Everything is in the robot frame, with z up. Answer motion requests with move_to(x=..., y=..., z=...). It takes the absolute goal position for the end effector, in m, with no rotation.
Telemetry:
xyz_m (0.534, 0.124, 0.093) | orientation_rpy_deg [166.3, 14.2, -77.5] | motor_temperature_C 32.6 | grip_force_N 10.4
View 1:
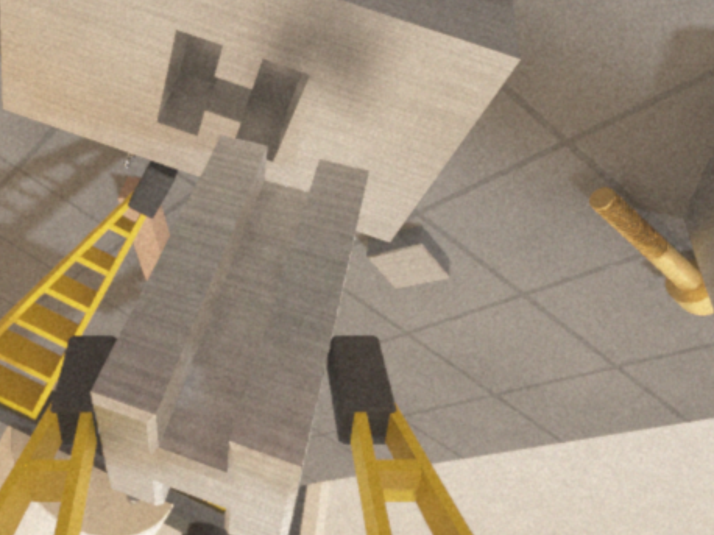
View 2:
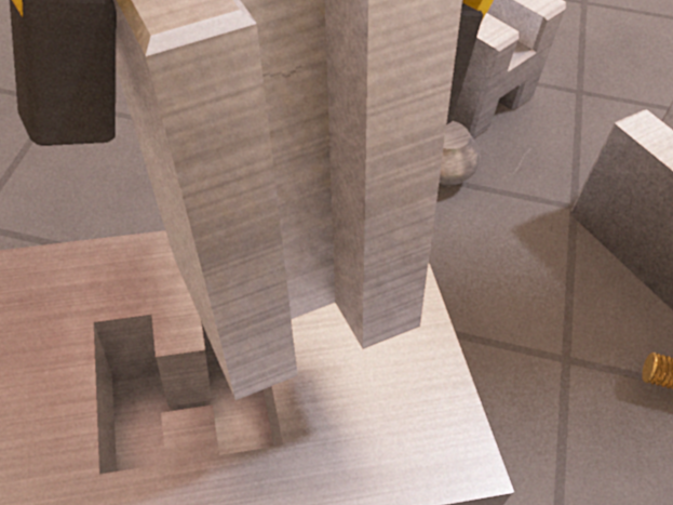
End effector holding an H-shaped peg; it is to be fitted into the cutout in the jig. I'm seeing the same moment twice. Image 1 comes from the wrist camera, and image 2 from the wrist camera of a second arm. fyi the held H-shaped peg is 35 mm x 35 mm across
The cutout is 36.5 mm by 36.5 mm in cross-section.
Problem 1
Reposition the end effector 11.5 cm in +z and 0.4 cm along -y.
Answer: move_to(x=0.534, y=0.120, z=0.208)

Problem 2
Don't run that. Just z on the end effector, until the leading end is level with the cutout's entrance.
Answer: move_to(x=0.534, y=0.124, z=0.067)
